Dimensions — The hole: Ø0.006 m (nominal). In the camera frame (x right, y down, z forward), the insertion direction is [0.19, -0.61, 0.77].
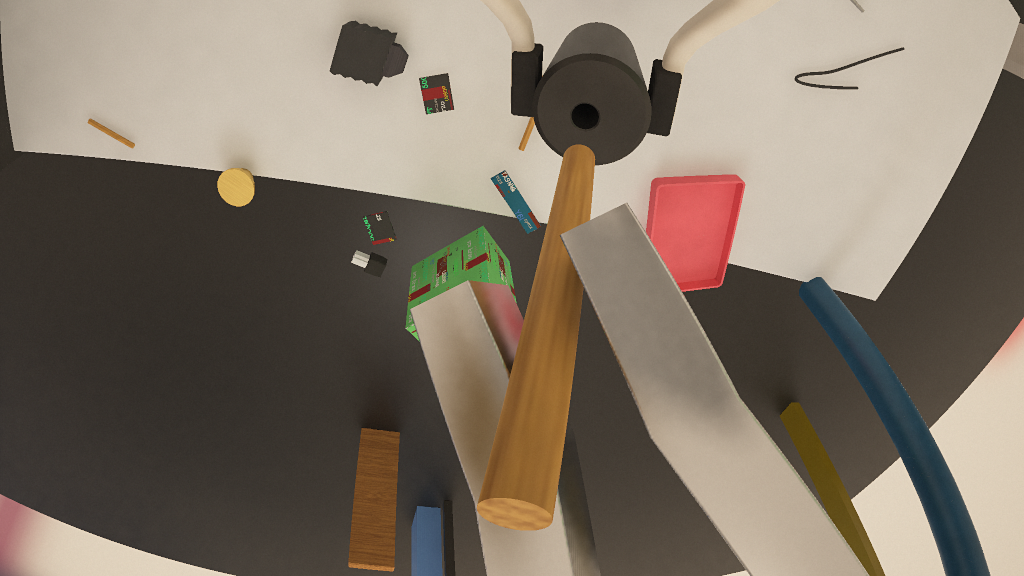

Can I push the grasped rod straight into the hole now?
Yes. It's lined up and straight, so guide it straight in.
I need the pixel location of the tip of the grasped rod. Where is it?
[579, 159]
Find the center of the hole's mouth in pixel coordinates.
[585, 116]
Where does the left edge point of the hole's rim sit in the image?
[571, 114]
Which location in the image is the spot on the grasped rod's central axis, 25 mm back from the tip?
[566, 236]
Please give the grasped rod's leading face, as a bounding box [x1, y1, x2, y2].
[563, 144, 595, 173]
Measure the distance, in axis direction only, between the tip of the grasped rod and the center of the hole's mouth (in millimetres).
24
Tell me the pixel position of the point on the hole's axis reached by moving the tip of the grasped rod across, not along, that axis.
[578, 158]
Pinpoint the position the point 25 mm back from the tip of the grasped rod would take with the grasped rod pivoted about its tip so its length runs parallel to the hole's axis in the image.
[566, 235]
